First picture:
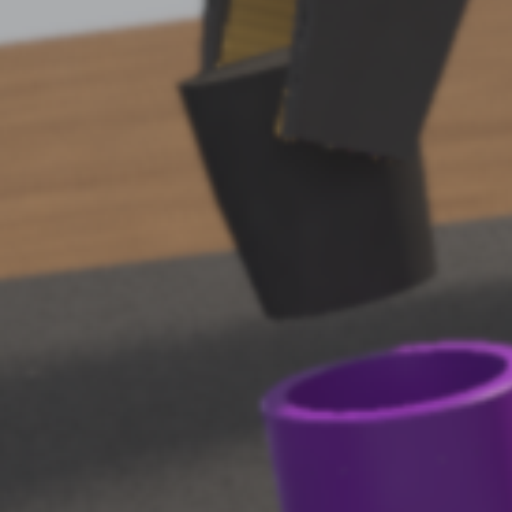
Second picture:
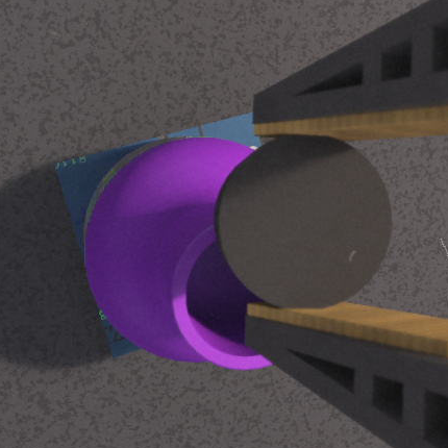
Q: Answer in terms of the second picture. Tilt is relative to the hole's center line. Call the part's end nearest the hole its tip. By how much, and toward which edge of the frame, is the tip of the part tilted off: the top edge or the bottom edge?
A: 5° toward the bottom edge

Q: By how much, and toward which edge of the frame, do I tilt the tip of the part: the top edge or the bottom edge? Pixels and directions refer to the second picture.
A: 5° toward the top edge

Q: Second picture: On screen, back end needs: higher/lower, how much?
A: Lower, 5°

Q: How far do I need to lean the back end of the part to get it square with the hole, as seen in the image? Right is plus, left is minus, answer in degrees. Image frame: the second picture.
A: 4°

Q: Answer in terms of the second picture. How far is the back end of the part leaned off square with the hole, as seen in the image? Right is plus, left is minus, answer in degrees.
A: -4°

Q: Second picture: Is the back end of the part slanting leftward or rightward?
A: It slants leftward.

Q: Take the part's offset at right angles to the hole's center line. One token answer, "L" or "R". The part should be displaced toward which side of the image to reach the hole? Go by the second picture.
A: L

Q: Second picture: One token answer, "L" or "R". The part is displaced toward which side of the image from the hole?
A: R

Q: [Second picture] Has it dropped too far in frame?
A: No

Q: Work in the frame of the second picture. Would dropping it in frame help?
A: Yes
